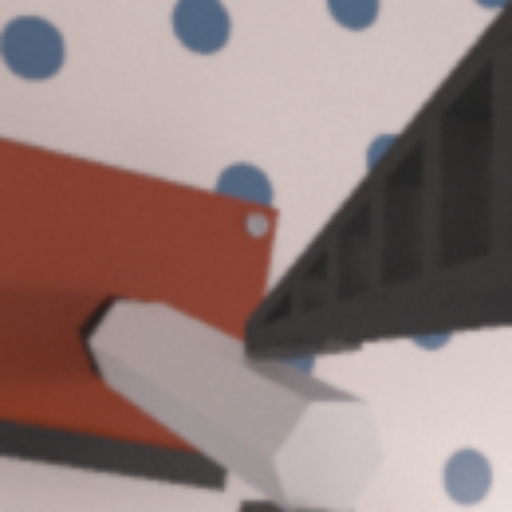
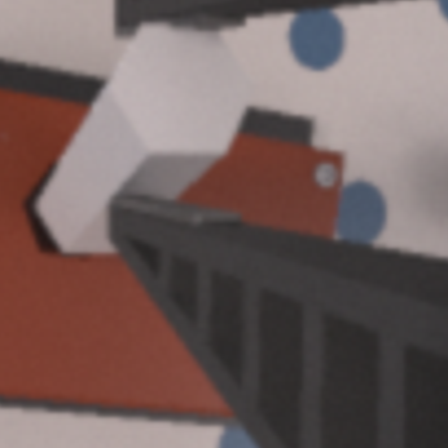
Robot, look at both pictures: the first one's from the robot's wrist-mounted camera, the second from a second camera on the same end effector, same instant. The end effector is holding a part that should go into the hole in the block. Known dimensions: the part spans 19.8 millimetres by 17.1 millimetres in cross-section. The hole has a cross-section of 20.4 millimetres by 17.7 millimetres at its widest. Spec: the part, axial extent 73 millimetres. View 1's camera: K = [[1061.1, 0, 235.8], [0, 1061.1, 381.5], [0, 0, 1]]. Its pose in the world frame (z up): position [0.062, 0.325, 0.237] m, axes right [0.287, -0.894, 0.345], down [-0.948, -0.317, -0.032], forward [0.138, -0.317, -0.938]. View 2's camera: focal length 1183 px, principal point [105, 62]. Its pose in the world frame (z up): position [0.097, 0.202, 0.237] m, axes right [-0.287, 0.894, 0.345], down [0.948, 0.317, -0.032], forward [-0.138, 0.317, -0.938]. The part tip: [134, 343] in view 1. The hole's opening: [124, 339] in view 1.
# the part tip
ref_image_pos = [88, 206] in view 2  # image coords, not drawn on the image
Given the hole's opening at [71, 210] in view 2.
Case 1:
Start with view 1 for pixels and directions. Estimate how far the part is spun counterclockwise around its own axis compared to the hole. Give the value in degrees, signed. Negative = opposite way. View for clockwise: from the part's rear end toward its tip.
8
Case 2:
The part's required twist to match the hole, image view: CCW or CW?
CW
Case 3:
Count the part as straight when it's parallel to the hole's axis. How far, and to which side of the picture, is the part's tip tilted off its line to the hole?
9° to the left
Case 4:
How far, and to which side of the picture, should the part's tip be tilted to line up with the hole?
9° to the right
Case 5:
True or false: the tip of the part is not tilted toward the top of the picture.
False
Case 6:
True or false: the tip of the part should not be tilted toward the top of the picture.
True
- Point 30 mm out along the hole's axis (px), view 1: [164, 328]
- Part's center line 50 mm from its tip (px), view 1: [253, 413]
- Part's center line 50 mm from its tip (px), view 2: [145, 135]
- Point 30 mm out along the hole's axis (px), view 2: [127, 225]
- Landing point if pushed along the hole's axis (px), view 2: [72, 202]
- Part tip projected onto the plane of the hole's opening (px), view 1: [123, 346]
